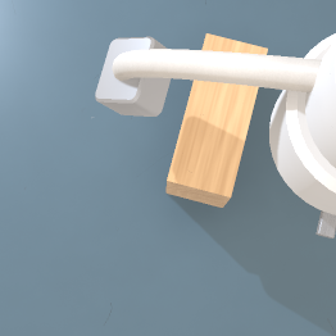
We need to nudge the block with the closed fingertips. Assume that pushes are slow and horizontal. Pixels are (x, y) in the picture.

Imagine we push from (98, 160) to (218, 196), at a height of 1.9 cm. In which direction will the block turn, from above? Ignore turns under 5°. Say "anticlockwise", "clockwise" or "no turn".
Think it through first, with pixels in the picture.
In the picture, it goes mostly right.
The center of mass is at (214, 124).
The push's line passes below the center of mass.
Pushing right, below the center of mass, turns it counterclockwise.
Answer: anticlockwise
